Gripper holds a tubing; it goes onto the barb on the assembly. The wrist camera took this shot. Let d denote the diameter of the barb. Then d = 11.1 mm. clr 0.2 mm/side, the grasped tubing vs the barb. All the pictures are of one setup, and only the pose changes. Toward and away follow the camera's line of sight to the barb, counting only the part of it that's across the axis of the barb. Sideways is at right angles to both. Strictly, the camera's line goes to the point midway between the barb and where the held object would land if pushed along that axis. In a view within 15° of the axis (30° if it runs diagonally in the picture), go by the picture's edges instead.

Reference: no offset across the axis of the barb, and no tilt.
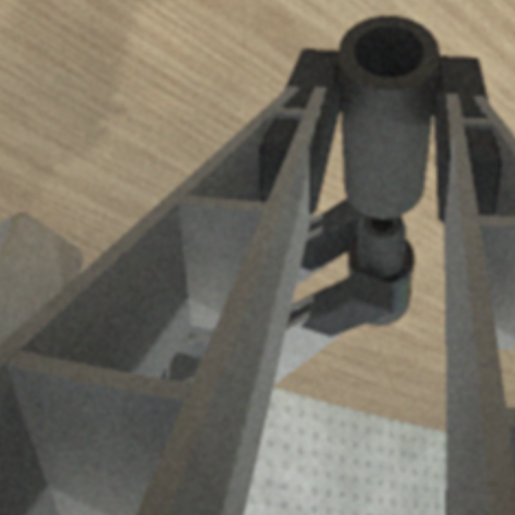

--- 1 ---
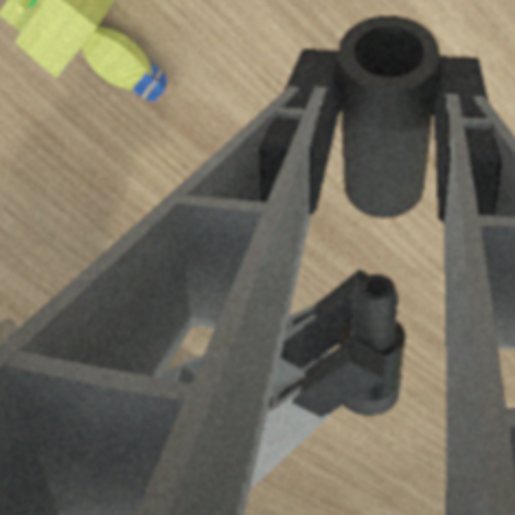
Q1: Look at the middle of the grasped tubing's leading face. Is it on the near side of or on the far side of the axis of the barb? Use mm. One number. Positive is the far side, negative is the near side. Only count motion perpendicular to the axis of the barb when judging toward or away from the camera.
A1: -2

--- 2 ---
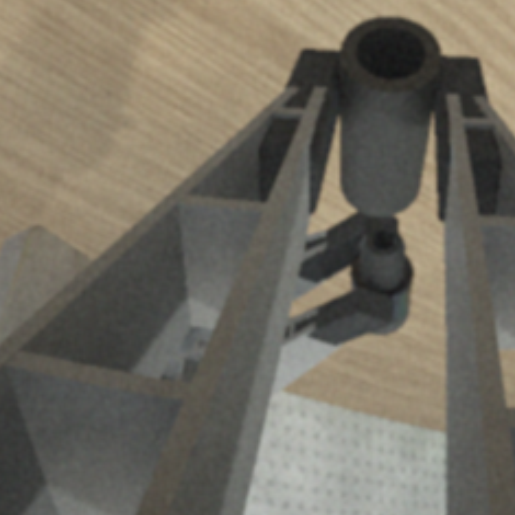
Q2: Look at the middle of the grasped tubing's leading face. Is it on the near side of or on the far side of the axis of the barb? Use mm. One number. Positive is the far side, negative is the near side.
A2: -2
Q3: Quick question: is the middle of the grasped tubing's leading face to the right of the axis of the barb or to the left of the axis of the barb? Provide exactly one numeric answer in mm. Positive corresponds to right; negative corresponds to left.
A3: -1

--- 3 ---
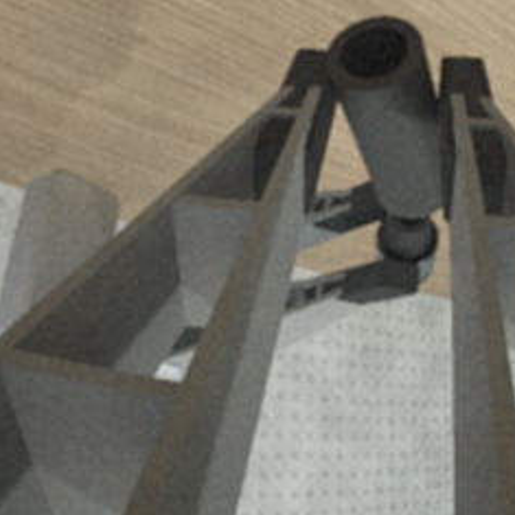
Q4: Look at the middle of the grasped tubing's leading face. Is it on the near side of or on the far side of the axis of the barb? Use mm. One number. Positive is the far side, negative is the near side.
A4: -2
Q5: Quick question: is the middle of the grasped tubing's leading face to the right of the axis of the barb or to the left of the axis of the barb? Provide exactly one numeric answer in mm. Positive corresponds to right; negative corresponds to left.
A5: +1

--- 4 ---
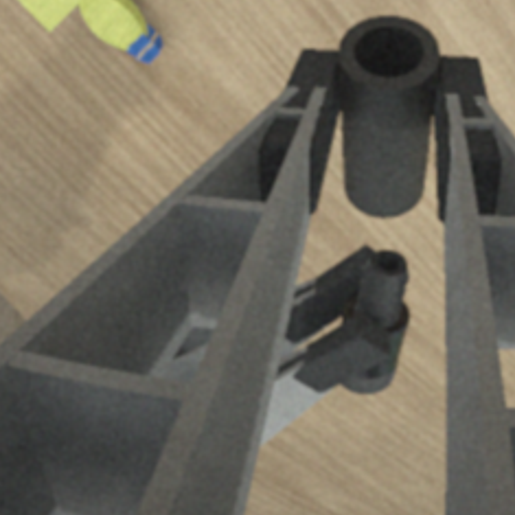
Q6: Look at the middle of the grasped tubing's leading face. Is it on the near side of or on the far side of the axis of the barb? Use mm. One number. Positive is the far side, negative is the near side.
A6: -4
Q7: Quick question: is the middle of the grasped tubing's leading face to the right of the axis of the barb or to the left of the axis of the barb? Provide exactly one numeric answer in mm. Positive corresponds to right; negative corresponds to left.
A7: -4

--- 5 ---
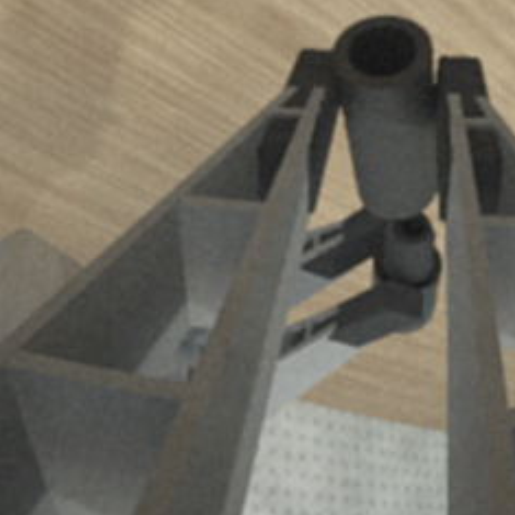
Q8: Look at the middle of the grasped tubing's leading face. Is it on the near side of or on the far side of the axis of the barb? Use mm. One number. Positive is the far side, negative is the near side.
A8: +3
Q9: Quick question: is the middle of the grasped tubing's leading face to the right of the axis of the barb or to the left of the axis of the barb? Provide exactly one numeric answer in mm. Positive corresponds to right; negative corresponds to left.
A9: -4

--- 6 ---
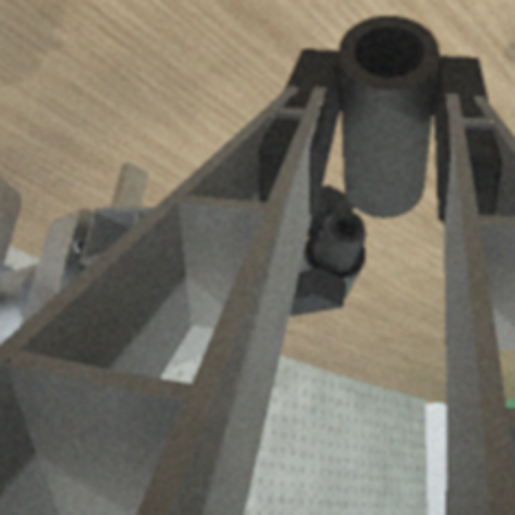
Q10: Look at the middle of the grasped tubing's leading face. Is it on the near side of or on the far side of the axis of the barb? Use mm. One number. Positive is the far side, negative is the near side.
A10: -2
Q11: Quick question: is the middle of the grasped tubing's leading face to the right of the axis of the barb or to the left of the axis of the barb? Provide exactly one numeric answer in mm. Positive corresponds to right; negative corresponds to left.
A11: +3

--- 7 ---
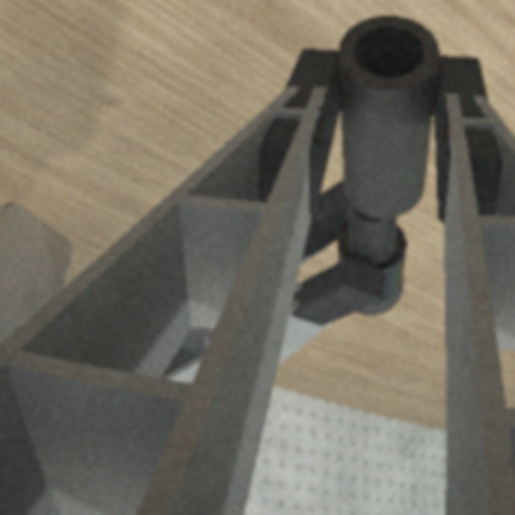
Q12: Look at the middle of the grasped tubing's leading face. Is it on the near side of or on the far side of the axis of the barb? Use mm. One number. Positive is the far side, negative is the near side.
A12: 0
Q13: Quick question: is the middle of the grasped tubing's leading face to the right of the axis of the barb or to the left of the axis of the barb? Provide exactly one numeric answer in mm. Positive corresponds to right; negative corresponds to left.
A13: +2
